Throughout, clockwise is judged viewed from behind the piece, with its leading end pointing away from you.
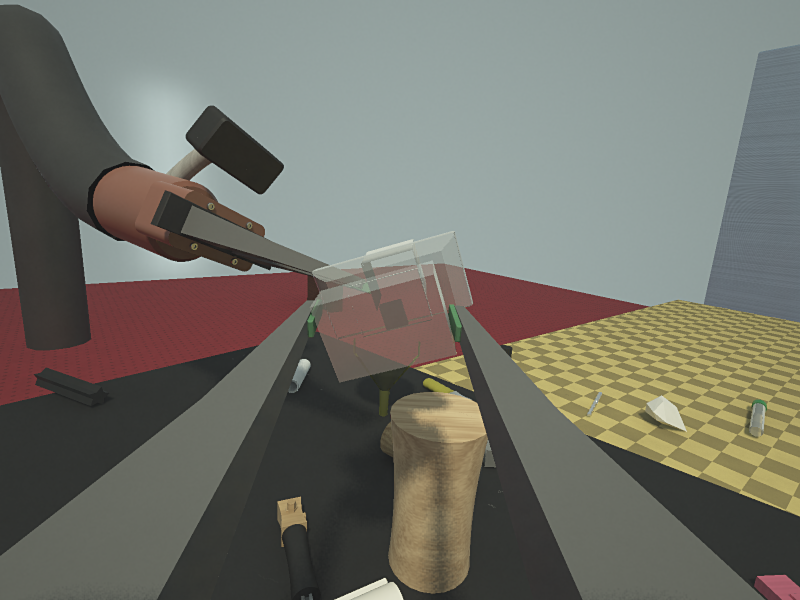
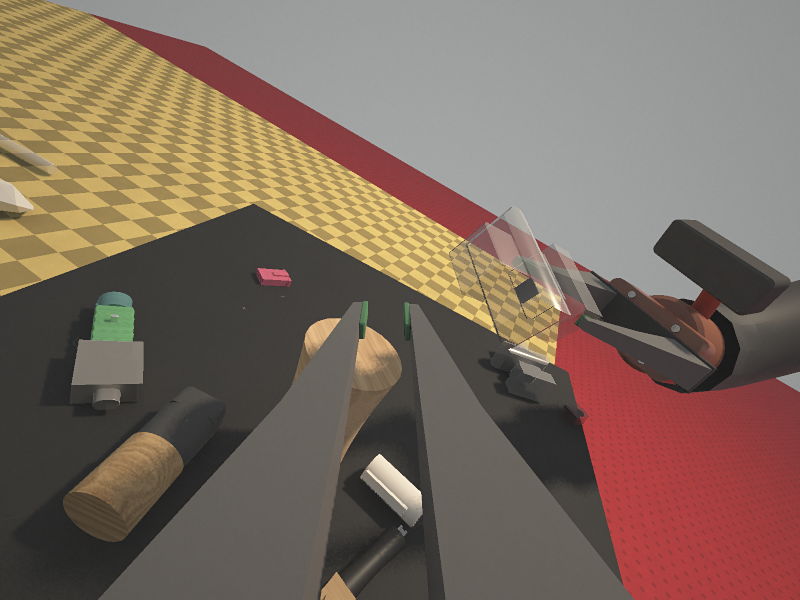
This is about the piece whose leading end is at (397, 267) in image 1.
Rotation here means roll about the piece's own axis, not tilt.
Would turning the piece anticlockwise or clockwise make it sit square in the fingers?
Clockwise
